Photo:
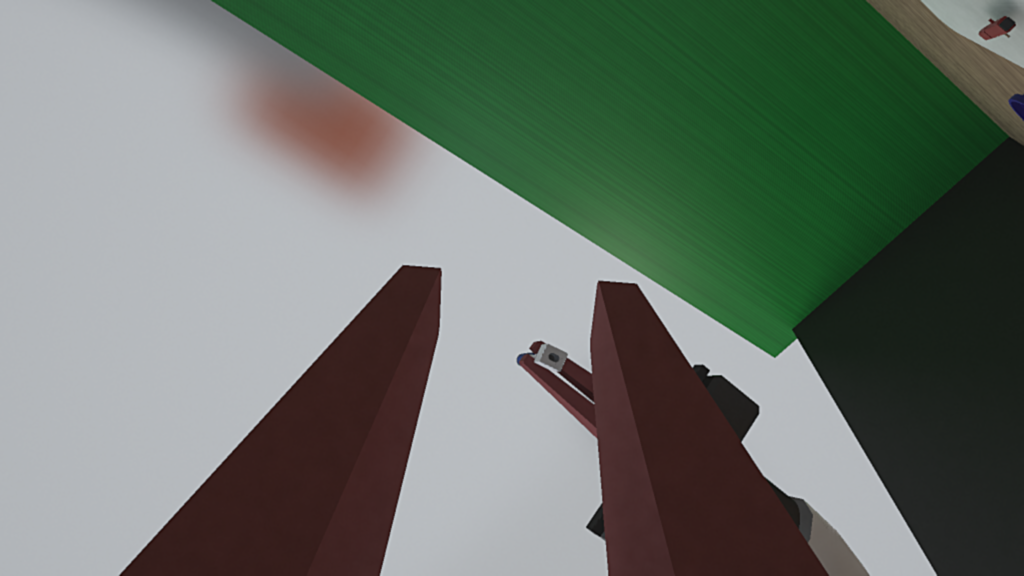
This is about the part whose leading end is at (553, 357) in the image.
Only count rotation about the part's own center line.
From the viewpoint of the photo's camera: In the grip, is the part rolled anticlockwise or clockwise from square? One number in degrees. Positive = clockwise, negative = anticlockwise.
-12

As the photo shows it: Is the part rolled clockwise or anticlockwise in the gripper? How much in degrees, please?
12° anticlockwise

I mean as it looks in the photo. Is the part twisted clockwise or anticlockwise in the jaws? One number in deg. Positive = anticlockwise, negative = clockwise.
12
